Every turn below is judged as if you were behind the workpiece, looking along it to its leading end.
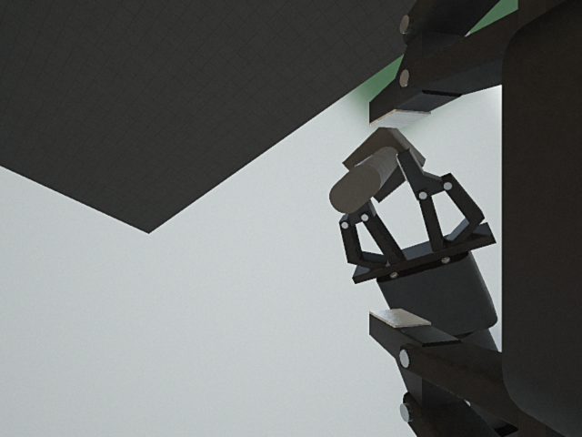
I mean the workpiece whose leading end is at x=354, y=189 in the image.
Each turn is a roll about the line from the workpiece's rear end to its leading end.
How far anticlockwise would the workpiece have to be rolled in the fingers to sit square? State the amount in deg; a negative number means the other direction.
+18

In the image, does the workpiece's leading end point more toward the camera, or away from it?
Toward

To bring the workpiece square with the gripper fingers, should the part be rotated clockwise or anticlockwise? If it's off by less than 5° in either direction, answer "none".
Anticlockwise
